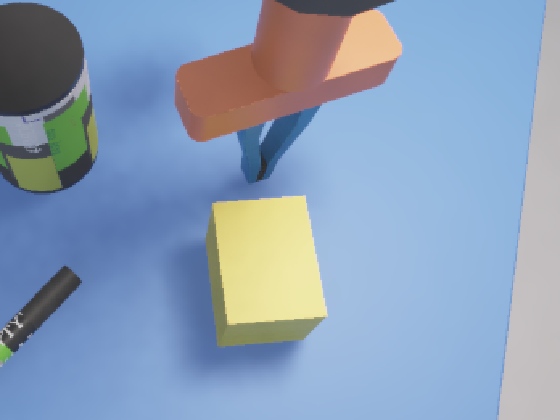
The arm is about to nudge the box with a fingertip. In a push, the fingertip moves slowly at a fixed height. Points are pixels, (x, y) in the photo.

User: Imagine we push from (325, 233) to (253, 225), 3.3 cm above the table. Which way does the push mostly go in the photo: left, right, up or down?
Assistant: left

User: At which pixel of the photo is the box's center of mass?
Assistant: (259, 273)

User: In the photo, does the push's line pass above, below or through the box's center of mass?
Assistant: Above it

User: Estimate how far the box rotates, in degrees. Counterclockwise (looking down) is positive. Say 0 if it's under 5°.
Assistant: 42
